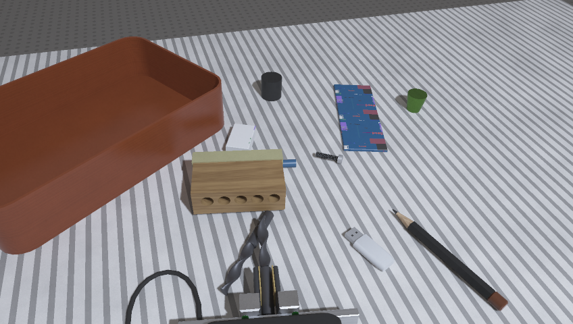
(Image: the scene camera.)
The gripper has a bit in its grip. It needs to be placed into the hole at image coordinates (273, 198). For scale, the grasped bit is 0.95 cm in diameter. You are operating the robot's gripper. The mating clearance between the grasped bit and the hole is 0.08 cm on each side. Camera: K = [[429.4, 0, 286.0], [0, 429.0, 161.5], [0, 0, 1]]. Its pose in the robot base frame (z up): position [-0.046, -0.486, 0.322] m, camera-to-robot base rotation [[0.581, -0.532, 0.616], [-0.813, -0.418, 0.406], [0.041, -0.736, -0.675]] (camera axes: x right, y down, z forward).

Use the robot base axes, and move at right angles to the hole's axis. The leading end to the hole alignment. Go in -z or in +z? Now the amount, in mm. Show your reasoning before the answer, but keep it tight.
Move right ≈ 11.8 mm, along [0.66, -0.75, 0.07]
Move away from the camera ≈ -4.5 mm, along [0.05, -0.06, -1.00]
z: 11.8 × 0.07 + -4.5 × -1.0 = 5.3 mm
Answer: 5.3 mm +z
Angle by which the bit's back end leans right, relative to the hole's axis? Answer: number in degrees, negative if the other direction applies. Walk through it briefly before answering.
Leading end at [262, 218]
50 mm back along its center line: [265, 270]
If it were straight, that would be at [265, 267]
The difference has a component of 0.7 px left
At about 1.28 px/mm, that's 0.7 / 1.28 = 0.5 mm
Its back end leans asin(0.5 / 50) = 1° that way, so its leading end points right
Answer: -1
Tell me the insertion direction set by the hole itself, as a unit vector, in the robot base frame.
[0.75, 0.66, 0.00]
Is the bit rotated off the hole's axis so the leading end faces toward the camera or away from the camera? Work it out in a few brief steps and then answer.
If it were straight, the bit would be seen about 50° from end-on
It's seen about 55° from end-on
Its back end leans 55 - 50 = 5° away from the camera, so its leading end points toward the camera
Answer: Toward
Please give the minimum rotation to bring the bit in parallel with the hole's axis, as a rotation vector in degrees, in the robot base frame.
[-3, 4, 0]
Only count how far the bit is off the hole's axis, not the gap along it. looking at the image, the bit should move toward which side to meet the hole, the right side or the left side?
the right side
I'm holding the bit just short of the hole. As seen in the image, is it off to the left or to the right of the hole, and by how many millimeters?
To the left, 11.8 mm
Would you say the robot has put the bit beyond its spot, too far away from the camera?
Yes
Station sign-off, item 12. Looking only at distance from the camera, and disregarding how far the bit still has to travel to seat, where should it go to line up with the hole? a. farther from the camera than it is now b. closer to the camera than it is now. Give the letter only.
b
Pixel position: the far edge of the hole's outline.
[274, 202]
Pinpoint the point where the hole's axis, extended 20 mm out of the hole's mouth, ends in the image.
[275, 215]
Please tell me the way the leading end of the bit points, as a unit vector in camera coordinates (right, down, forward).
[-0.09, -0.74, 0.67]
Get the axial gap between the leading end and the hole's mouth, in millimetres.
17.5
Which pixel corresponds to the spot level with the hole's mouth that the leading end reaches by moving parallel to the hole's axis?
[260, 203]
